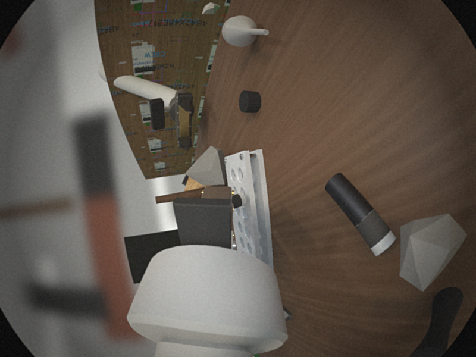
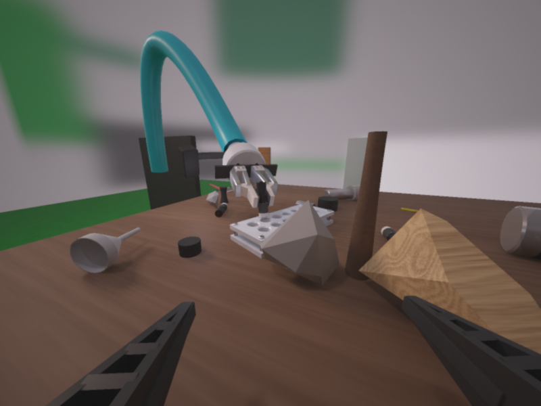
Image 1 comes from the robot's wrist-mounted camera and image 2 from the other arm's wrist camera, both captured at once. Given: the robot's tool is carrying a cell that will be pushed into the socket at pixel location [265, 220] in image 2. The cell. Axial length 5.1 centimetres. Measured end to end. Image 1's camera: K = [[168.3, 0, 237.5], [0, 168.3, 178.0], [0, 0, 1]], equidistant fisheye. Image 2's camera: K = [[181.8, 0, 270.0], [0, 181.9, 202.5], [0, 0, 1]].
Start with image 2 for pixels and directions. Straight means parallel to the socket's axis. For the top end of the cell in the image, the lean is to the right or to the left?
left
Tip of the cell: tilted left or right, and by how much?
Right by 4°
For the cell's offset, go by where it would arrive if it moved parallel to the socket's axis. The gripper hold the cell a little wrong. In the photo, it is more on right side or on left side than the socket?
Left side
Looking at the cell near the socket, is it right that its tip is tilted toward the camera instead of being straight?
Yes
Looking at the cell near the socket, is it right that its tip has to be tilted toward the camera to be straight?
No
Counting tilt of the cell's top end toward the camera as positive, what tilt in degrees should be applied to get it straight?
9°
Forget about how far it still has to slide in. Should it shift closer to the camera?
Yes
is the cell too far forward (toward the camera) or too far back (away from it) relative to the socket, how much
too far back, 7.5 mm
